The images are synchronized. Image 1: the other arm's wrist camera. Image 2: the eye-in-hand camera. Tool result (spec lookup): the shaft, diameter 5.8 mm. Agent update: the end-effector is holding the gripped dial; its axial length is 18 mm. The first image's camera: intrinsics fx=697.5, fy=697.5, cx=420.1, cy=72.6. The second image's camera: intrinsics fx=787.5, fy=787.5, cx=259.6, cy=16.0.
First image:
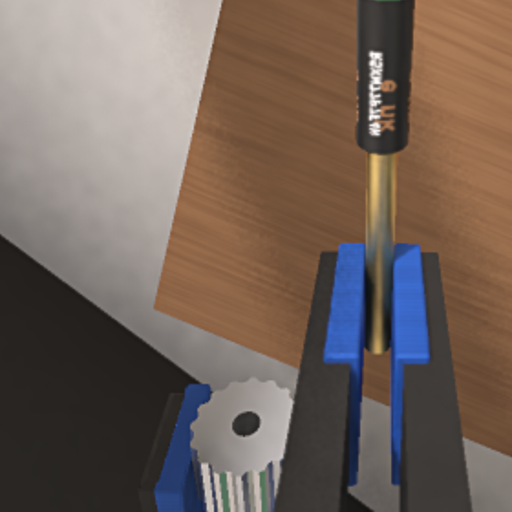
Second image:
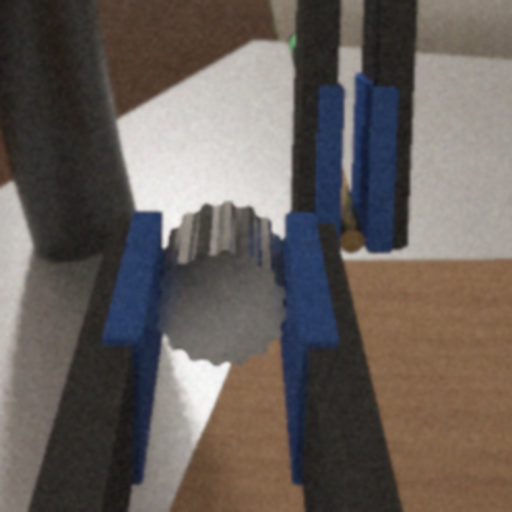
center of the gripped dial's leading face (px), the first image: (246, 423)
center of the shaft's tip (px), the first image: (377, 343)
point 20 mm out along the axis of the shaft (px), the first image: (376, 404)
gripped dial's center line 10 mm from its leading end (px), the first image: (248, 453)
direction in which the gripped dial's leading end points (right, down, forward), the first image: [0.06, -0.89, -0.45]
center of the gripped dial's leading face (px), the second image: (223, 254)
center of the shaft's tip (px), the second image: (351, 242)
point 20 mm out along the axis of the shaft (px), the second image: (365, 296)
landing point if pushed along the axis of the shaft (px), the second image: (225, 211)
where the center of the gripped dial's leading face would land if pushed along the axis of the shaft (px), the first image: (240, 369)
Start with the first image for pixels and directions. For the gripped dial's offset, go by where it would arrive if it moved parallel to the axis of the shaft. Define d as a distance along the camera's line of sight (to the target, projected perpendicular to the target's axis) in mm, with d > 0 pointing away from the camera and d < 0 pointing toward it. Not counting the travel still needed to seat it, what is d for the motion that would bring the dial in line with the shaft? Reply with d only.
3.2
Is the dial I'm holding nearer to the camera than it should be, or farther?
It's nearer than it should be.
